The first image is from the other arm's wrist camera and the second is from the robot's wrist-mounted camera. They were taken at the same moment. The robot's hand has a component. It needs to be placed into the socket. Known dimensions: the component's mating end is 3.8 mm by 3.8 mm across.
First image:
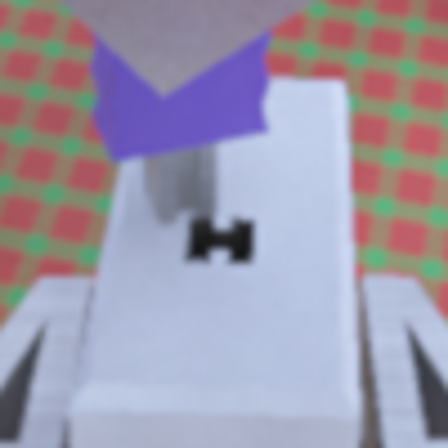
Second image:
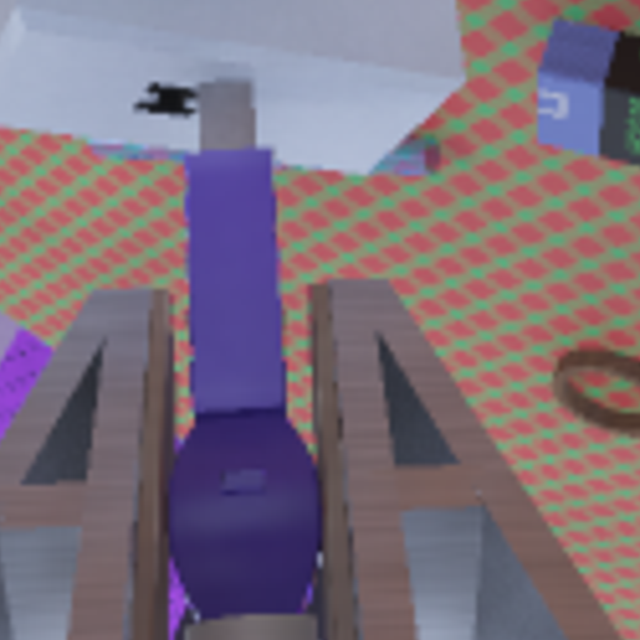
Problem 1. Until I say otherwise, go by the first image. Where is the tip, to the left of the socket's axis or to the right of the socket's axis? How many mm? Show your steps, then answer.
Tip at (180, 204), socket at (221, 240)
Gap along the axis ≈ 0.2 mm
Pushed straight in, it lands at (180, 207)
Its miss has a component of 40.3 px left
Scale that way ≈ 15.63 px/mm
Offset = 40.3 / 15.63 = 2.6 mm
Final answer: 2.6 mm left
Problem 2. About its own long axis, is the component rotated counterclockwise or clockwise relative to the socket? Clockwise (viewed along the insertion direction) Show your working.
Across its tip, its midline runs from (152, 210) to (207, 199)
Matched to the socket, that would run from (151, 203) to (209, 205)
So it's rolled about 22° counterclockwise
Final answer: counterclockwise
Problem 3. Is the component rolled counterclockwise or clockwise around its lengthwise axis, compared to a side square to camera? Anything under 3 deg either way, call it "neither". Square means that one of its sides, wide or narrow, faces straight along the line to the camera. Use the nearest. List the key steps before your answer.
Across its tip, its midline runs from (152, 210) to (207, 199)
Square to the camera, that would run from (151, 205) to (209, 204)
So it's rolled about 17° counterclockwise
Final answer: counterclockwise
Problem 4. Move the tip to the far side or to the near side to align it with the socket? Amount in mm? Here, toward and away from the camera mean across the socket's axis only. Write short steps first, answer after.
The first image: tip at (180, 204), socket at (221, 240)
The second image: tip at (225, 92), socket at (170, 100)
Let g be the gap along the axis, d the offset away from the first image's camera, and s the offset to the right in the first image
s ≈ -2.6 mm
In the first image it looks 2.3 mm out along the axis: 0.76 g + 0.65 d + 0.01 s = 2.3
In the second image it looks 3.8 mm across the axis (right is positive): 0.97 d - 0.23 s = 3.8
Solving: g = 0.2 mm, d = 3.3 mm
Final answer: 3.3 mm to the near side
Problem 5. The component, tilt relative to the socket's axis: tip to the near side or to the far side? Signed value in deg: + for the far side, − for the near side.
-2
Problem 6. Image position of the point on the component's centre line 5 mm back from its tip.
(179, 140)
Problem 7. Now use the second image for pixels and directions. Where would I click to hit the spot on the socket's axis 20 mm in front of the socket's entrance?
(167, 400)
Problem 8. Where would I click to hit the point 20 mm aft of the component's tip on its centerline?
(239, 395)
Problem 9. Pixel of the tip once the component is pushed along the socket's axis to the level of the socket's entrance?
(225, 88)
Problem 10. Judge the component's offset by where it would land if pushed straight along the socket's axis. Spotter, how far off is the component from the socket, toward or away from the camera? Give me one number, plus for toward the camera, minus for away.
+1.7 mm
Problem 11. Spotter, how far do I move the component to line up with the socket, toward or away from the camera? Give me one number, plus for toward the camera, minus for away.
-1.7 mm
